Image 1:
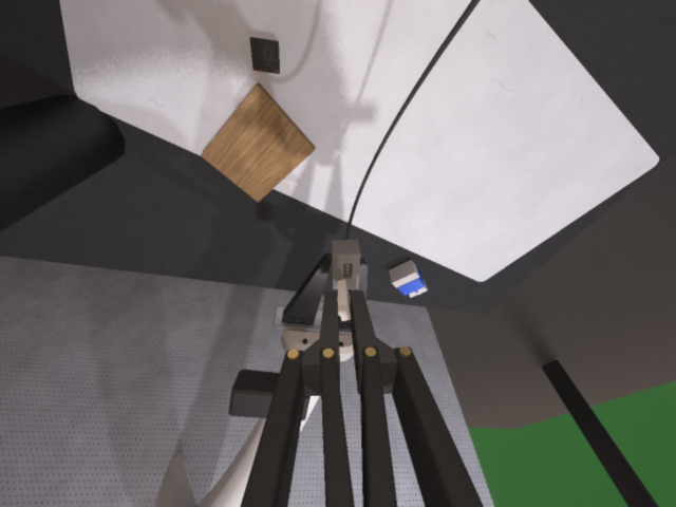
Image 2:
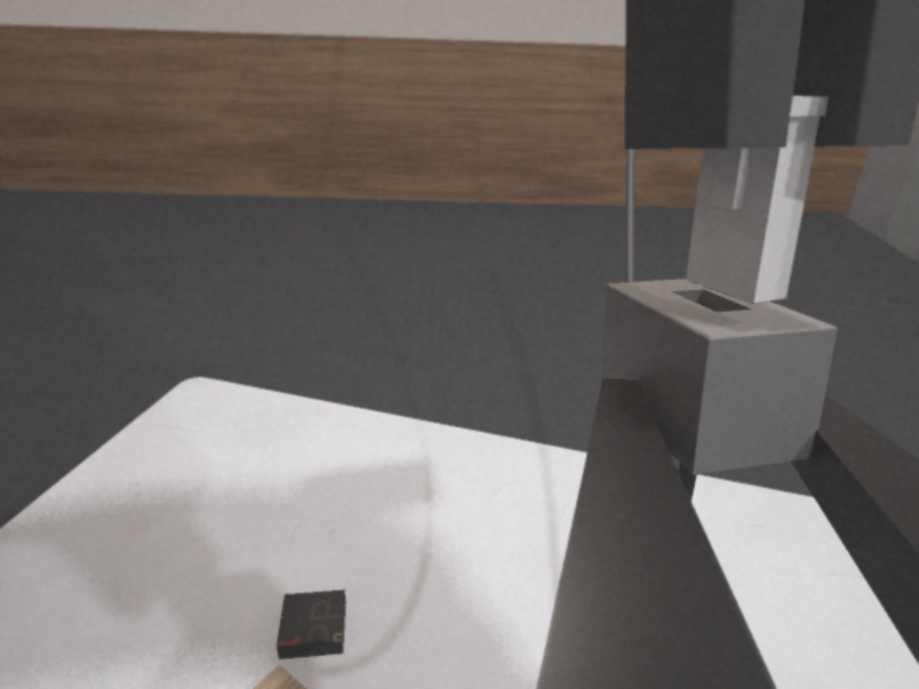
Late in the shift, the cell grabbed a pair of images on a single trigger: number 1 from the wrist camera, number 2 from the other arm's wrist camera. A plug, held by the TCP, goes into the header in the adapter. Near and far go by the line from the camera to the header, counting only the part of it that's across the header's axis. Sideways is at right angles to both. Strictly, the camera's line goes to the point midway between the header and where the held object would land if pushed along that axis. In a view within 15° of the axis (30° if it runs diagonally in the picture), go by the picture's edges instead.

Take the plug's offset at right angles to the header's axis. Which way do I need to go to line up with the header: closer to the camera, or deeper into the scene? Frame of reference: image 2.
Deeper into the scene.

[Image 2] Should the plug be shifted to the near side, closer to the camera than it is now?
No

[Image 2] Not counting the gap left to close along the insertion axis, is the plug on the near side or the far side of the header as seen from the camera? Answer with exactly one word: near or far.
near

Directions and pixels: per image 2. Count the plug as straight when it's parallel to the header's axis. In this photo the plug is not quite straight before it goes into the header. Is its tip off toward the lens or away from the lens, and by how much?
Away from the lens, 1.8°

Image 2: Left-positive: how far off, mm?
-2.9 mm
